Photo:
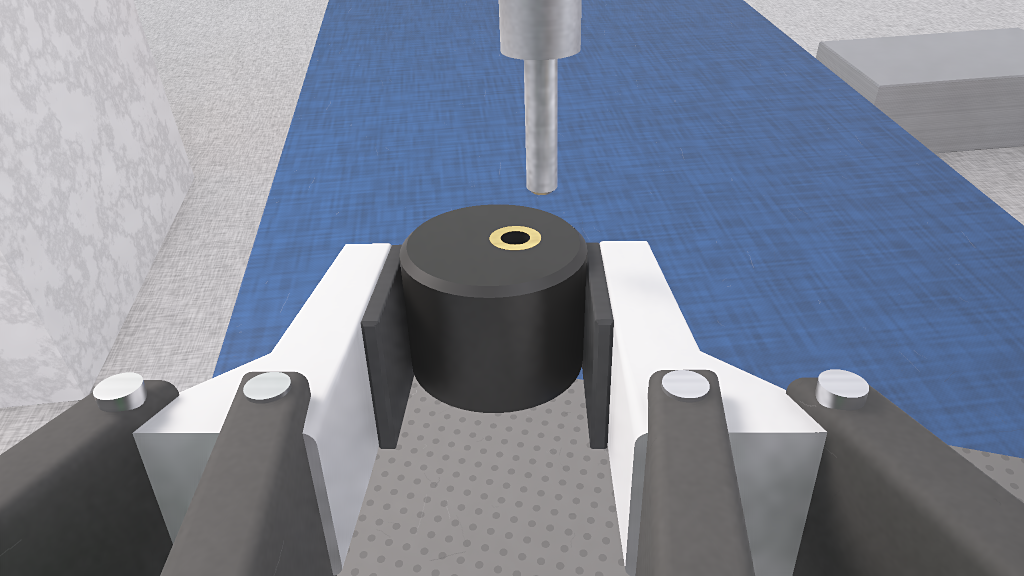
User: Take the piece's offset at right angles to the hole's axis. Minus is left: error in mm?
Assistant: 3.7 mm

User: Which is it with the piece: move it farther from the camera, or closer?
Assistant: Move it farther from the camera, 3.5 mm.

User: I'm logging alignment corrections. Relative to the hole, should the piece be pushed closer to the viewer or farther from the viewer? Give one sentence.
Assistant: It should be pushed farther from the viewer.

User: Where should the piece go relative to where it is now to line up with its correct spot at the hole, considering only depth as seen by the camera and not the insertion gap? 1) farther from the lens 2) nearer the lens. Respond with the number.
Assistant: 1
